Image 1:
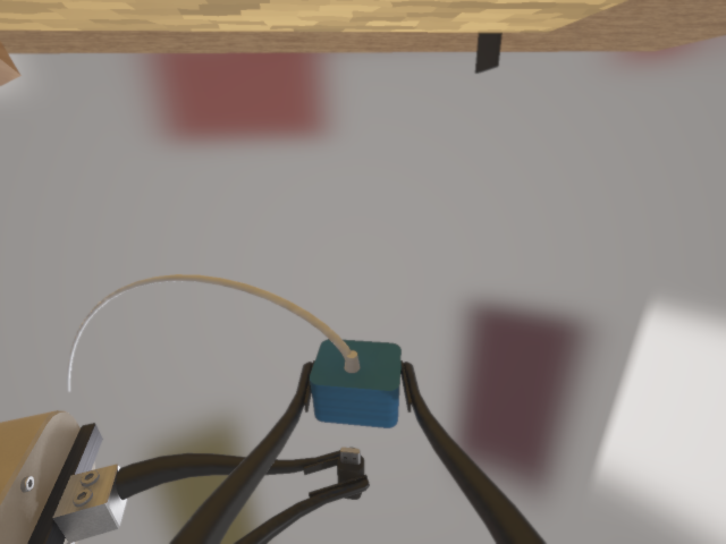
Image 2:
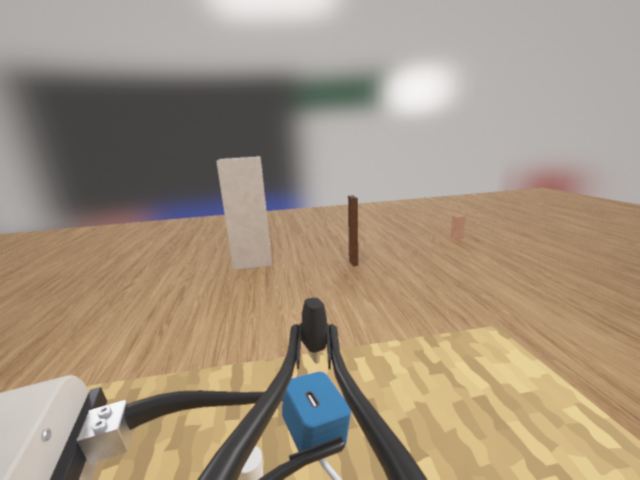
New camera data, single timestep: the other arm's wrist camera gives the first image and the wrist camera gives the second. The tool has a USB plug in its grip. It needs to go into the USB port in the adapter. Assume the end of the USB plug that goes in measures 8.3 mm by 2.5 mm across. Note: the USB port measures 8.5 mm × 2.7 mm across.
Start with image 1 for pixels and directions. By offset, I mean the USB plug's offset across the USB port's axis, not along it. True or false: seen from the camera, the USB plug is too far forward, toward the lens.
True

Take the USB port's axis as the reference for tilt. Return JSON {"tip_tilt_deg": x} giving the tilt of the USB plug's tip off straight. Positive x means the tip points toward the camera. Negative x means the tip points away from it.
{"tip_tilt_deg": -4}

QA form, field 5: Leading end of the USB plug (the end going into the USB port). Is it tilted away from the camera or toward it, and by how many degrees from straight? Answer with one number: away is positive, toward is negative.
4°

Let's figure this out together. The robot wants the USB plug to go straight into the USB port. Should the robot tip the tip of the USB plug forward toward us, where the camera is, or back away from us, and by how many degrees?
Forward toward us, 4 degrees.

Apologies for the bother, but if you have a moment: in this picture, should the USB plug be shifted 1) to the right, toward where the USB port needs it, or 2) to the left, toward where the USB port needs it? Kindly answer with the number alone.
1

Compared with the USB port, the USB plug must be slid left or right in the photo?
Right

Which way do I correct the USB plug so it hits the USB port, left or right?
right
